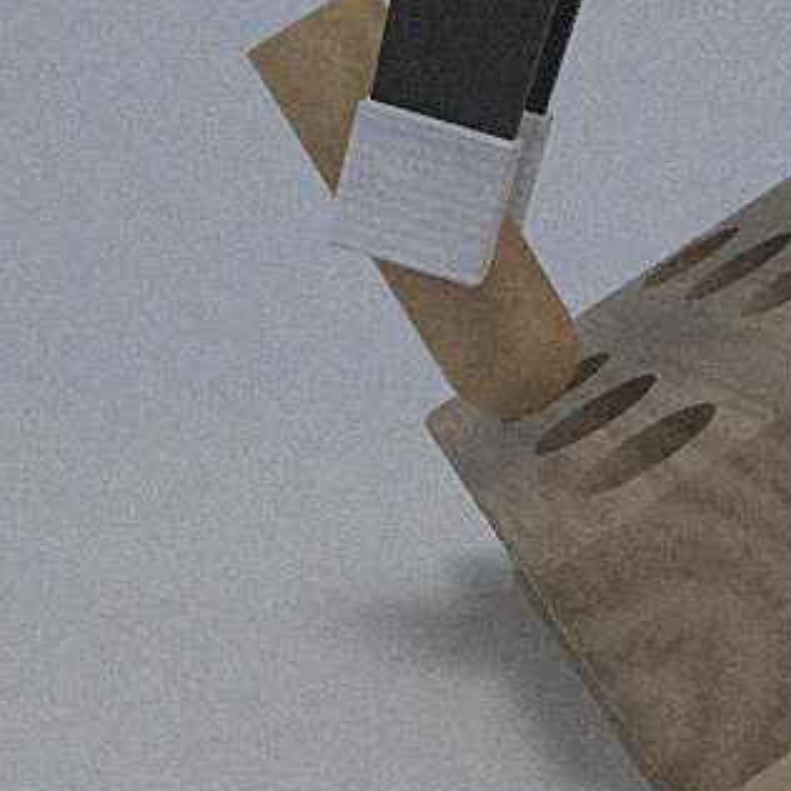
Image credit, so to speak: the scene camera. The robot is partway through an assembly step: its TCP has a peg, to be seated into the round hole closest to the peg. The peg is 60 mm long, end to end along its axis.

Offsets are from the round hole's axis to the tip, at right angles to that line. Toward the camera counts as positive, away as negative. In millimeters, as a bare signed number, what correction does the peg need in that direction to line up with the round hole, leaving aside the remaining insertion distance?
2.7
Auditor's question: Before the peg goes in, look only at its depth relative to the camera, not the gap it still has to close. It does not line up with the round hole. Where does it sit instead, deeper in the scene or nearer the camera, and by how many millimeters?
Deeper in the scene, 2.7 mm
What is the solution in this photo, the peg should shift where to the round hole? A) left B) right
B
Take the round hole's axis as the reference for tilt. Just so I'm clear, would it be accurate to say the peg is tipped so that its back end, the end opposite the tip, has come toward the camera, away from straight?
Yes
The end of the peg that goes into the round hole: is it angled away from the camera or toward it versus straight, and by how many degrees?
Away from the camera, 2°
